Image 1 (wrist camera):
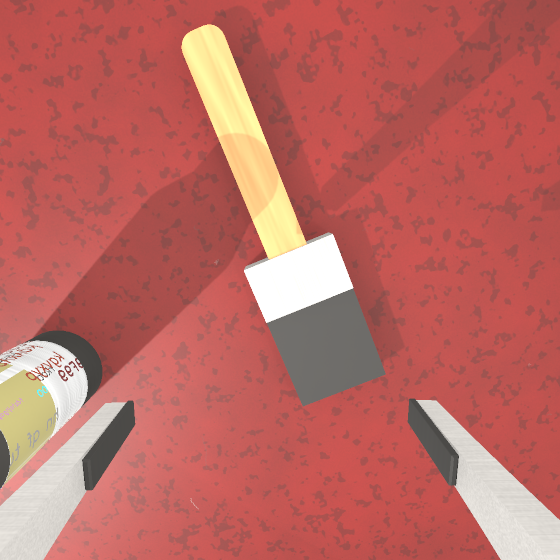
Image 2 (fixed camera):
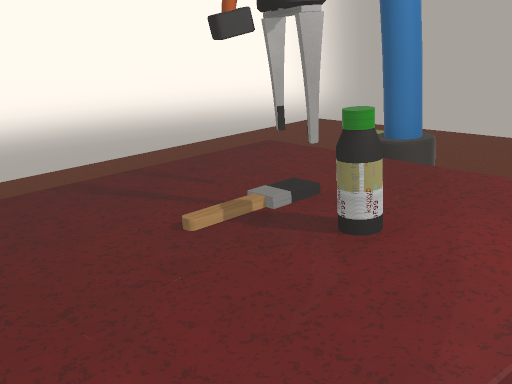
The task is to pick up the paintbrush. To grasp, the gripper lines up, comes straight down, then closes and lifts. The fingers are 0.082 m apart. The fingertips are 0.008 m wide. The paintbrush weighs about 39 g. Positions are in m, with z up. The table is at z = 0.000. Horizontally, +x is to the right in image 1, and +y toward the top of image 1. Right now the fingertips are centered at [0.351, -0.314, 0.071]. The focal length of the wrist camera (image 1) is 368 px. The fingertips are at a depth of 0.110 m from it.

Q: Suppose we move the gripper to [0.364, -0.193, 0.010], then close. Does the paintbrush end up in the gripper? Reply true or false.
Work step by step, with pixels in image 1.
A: Open fingertips: [203, 56] and [404, 59]
Their height above the table: 0.010 m
Way in: a finger hits the paintbrush at [200, 45].
Answer: false

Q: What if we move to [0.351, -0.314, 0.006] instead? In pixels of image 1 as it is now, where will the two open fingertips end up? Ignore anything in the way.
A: [185, 338] and [358, 337]

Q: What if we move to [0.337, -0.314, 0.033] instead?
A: [136, 361] and [340, 360]

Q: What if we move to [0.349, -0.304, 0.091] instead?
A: [96, 418] and [434, 415]

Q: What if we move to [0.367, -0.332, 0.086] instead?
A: [179, 503] and [481, 499]

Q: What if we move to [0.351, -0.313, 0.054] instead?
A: [153, 382] and [389, 381]

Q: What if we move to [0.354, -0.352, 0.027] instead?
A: [186, 438] and [372, 436]

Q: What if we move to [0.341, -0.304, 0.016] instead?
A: [156, 324] and [342, 323]

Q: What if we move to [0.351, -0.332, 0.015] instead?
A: [182, 382] and [361, 381]
